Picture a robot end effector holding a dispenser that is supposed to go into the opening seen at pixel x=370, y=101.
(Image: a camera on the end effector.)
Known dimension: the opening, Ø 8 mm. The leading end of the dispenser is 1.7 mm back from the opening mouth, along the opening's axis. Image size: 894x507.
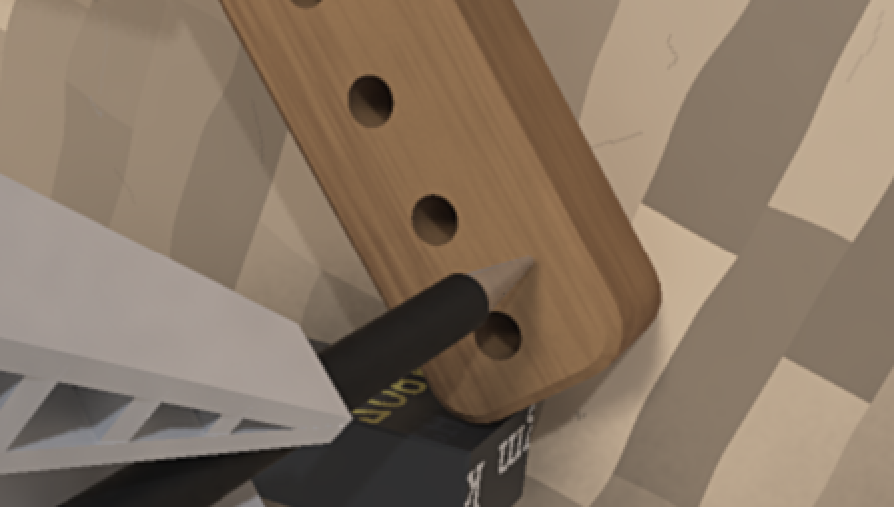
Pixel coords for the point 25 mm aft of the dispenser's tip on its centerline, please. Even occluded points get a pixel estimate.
(435, 319)
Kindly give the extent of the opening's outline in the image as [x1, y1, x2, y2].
[347, 74, 393, 127]
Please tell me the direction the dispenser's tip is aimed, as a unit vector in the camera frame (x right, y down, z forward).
[0.58, -0.41, 0.70]
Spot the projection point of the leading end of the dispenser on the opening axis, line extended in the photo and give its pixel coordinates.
(365, 102)
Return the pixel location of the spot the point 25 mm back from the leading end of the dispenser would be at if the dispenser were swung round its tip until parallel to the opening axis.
(462, 301)
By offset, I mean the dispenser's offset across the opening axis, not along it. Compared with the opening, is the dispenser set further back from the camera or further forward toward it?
Further forward
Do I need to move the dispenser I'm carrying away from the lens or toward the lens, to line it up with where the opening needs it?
I need to move it away from the lens.
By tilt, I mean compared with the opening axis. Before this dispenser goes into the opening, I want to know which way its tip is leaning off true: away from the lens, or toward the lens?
Toward the lens
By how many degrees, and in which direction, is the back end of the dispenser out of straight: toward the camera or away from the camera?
12°, away from the camera
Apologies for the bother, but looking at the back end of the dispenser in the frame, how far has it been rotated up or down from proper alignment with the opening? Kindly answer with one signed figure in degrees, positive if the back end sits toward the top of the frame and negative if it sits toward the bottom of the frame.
-3°
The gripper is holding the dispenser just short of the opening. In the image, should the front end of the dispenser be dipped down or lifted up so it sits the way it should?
down
